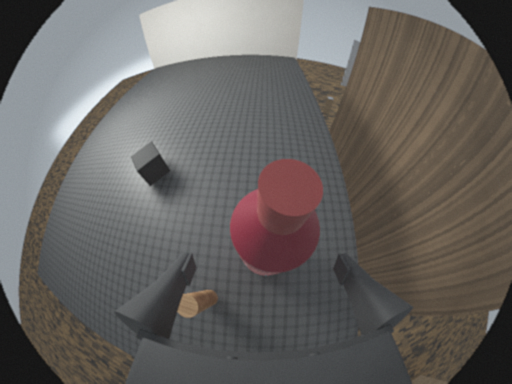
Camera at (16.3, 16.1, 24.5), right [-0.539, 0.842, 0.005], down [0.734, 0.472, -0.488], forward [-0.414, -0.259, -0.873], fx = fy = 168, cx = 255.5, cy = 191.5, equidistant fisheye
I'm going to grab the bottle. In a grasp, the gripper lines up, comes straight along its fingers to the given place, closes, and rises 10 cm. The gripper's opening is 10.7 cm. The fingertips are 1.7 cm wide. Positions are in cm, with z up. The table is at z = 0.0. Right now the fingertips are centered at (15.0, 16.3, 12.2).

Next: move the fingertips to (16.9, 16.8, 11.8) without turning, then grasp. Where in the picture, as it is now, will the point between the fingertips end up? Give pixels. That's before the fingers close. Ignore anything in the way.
(259, 290)

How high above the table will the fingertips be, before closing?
11.8 cm

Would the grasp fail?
Yes.
